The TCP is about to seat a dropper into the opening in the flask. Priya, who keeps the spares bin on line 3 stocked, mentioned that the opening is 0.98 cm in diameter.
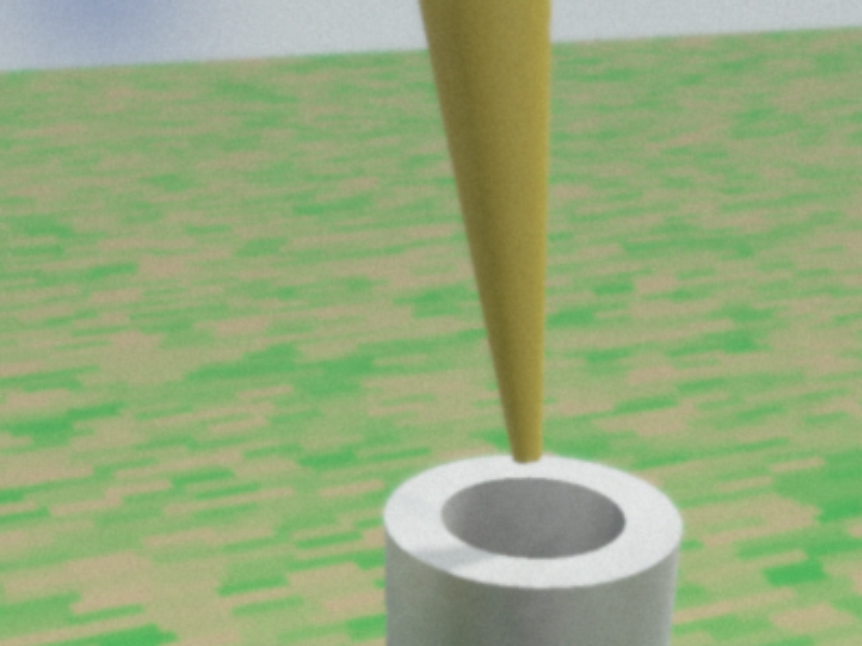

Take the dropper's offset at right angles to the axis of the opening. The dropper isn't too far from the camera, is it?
No, it isn't.
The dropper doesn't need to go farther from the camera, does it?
Yes, it does.
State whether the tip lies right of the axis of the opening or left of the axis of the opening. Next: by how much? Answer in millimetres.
0.4 mm left
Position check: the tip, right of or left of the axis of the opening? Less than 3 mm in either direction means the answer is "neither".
neither
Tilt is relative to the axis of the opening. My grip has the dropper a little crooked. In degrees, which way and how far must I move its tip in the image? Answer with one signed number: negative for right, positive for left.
8°
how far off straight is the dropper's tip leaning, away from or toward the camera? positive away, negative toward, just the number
-5°
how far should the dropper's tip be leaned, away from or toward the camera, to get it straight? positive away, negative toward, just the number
+5°
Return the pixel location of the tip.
[527, 459]
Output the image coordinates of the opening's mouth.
[533, 516]
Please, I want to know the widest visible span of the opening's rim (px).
186
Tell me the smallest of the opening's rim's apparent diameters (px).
82
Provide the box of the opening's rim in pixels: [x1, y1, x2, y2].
[440, 477, 626, 559]
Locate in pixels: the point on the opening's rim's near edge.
[531, 559]
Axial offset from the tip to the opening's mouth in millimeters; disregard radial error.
4.4 mm
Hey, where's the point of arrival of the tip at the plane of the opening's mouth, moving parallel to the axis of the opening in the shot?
[523, 538]
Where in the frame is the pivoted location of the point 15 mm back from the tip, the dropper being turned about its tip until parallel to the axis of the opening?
[541, 148]
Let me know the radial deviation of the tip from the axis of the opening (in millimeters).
2.7
